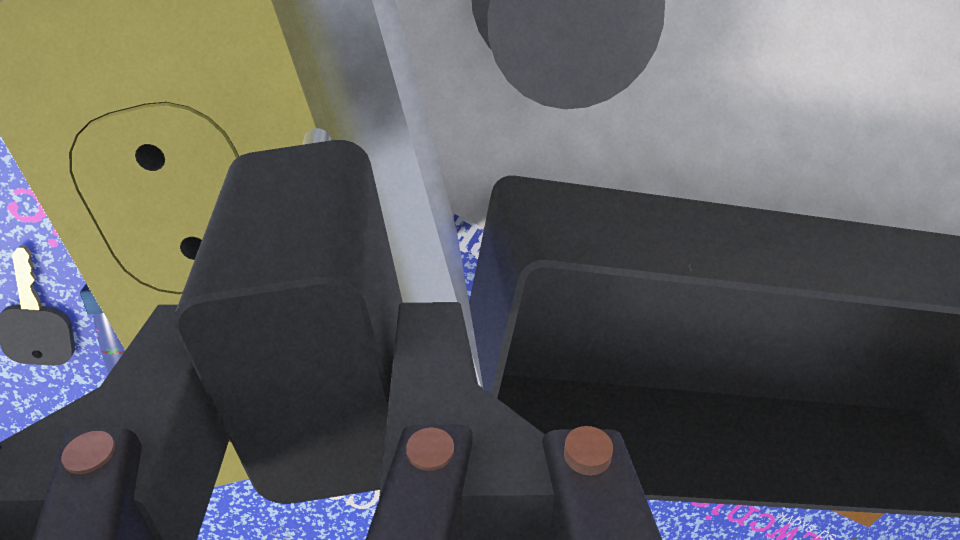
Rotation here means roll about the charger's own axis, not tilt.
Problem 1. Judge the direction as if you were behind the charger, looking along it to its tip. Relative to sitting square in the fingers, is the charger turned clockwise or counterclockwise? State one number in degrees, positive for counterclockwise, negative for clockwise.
6
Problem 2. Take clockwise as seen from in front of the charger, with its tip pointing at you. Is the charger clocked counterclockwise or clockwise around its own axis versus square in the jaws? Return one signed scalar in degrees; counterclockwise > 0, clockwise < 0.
-6
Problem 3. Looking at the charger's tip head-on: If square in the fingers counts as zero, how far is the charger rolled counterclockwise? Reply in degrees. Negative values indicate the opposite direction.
-6
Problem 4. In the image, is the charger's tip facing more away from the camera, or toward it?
away
